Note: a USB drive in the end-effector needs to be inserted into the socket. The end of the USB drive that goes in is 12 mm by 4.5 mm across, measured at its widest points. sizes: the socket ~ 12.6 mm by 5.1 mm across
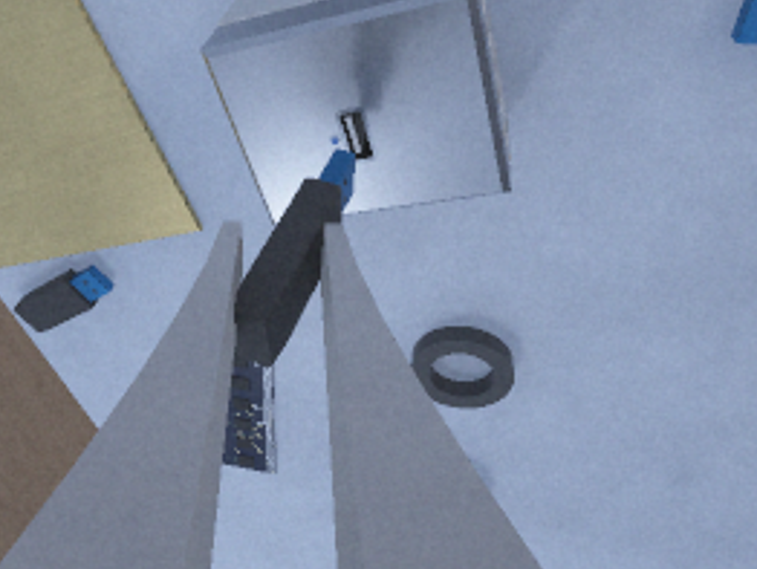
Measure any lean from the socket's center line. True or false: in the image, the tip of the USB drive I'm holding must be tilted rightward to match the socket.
False

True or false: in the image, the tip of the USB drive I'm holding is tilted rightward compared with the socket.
True

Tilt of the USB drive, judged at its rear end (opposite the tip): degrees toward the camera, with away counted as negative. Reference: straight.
-13°

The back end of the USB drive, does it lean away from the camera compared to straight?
Yes

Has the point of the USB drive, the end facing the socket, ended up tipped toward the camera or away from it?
Toward the camera

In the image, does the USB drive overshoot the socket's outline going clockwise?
Yes.

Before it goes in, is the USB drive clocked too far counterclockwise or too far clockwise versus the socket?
clockwise

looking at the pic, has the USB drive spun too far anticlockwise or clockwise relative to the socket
clockwise
